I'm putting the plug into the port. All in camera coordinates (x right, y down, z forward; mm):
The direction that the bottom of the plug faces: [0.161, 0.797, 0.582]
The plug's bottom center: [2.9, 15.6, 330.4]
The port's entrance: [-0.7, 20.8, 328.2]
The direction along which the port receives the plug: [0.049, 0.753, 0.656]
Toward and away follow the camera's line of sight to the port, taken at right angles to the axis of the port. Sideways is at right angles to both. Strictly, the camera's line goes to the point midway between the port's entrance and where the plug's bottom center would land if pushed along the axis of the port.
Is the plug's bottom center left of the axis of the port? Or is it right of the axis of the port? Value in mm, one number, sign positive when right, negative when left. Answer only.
3.9

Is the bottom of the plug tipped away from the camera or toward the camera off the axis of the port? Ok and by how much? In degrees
toward, 5°

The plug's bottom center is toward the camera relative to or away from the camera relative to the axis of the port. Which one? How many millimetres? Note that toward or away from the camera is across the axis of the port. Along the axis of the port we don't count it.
away, 5.0 mm

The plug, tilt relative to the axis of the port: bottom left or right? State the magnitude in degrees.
right, 6°
